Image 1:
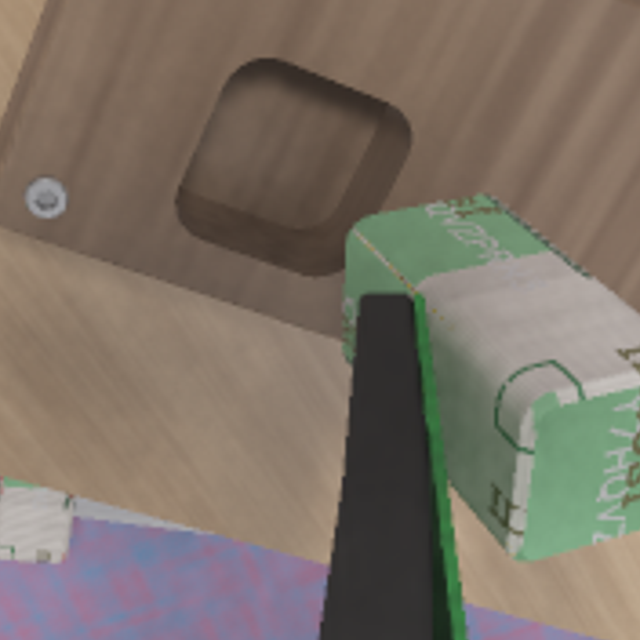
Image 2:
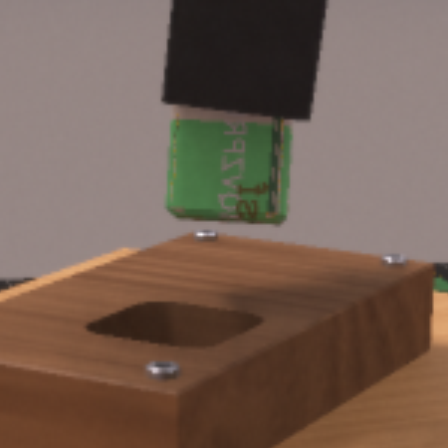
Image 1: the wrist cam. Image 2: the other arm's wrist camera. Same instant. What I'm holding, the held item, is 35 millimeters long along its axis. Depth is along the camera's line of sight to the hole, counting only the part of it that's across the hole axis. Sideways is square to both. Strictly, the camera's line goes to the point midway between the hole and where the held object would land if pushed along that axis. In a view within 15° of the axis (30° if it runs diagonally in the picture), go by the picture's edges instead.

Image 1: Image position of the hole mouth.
(293, 172)
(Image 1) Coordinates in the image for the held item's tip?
(418, 278)
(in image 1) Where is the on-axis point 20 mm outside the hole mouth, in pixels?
(324, 255)
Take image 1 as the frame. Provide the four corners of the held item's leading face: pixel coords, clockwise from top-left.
(350, 222), (492, 196), (479, 329), (346, 358)
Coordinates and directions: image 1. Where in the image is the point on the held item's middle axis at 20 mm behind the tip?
(517, 376)
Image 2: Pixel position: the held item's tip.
(227, 219)
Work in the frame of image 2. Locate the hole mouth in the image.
(175, 323)
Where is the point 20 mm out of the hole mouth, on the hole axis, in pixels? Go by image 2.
(176, 190)
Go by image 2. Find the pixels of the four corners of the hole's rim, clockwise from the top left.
(72, 330), (150, 298), (275, 317), (203, 351)
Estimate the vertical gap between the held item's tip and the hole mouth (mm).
13.6
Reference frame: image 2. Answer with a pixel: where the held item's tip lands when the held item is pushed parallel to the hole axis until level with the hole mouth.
(225, 306)
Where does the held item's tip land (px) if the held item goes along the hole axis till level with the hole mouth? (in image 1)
(391, 222)
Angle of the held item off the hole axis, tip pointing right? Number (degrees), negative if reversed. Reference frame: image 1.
-12.6
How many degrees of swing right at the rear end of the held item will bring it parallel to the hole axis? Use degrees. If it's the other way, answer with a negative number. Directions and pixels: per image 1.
-12.6
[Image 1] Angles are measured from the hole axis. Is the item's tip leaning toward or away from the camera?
It's leaning toward the camera.
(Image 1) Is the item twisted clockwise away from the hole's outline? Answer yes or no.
No
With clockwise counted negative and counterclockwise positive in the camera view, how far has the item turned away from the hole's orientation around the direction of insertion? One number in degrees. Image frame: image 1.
+24.9°
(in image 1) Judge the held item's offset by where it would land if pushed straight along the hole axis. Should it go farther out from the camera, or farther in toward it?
Farther in toward the camera, 10.4 mm.
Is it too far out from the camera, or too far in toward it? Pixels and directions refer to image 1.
Too far out from the camera, 10.4 mm.
